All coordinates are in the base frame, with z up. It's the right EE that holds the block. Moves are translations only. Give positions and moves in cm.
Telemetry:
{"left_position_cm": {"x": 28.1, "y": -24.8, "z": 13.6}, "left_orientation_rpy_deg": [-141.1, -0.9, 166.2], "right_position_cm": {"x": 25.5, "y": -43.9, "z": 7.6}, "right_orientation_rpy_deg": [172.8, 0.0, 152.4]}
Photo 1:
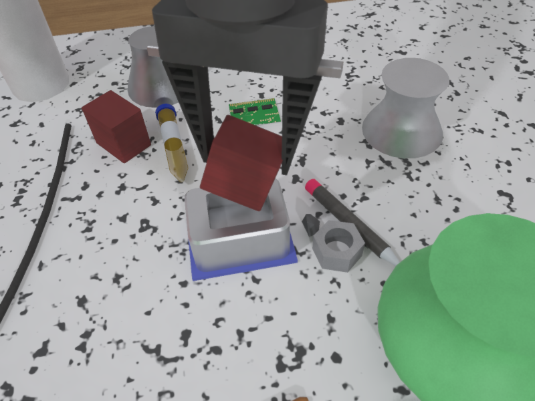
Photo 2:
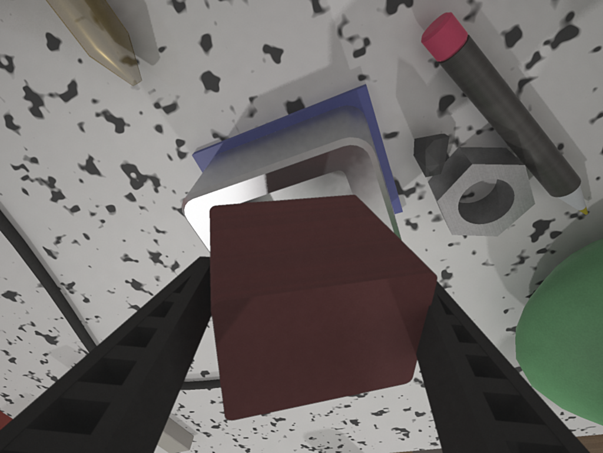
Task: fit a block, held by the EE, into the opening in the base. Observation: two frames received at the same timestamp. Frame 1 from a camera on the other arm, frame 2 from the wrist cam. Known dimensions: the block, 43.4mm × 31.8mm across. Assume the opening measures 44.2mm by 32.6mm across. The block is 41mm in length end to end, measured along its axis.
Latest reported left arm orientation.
[-141.1, -0.9, 166.2]
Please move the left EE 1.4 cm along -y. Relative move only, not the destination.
{"x": 0.0, "y": -1.4, "z": 0.0}
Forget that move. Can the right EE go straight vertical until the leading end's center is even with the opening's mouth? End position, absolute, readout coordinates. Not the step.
{"x": 25.5, "y": -43.9, "z": 5.9}
